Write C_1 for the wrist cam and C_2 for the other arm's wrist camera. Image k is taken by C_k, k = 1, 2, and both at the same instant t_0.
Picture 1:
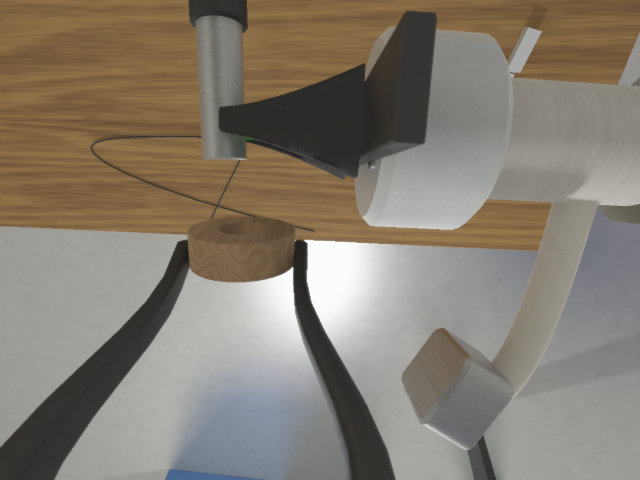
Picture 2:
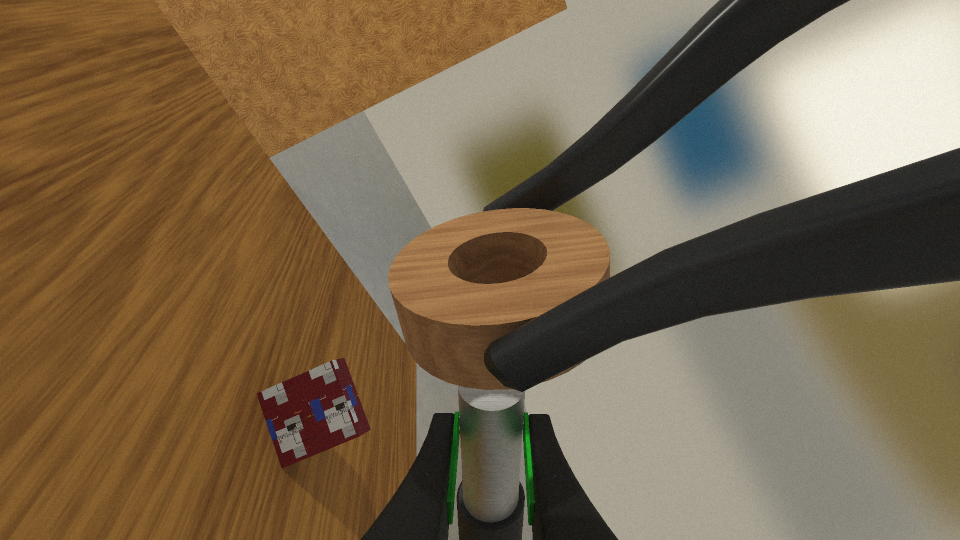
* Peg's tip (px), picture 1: (224, 158)
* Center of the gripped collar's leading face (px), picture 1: (243, 228)
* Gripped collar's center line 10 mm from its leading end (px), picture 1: (243, 254)
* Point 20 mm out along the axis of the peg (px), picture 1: (227, 214)
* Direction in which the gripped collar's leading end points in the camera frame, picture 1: [0.03, -0.96, -0.29]
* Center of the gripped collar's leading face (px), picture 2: (505, 315)
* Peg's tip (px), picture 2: (491, 383)
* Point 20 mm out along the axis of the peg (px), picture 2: (492, 315)
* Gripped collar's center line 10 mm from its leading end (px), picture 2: (499, 270)
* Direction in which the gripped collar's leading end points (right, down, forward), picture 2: [0.13, 0.84, 0.52]
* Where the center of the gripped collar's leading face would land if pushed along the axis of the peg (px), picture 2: (502, 404)
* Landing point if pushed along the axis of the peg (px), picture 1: (240, 158)
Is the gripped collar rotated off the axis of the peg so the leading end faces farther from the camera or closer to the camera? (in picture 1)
Closer
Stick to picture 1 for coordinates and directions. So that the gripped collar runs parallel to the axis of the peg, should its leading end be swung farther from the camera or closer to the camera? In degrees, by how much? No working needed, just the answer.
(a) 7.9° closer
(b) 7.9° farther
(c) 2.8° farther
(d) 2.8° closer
b
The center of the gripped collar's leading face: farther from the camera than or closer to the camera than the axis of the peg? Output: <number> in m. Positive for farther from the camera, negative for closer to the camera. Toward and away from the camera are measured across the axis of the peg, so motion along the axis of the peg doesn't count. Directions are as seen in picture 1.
-0.004
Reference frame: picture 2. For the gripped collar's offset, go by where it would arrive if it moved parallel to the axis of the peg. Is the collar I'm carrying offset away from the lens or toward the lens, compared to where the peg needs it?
It's offset toward the lens.
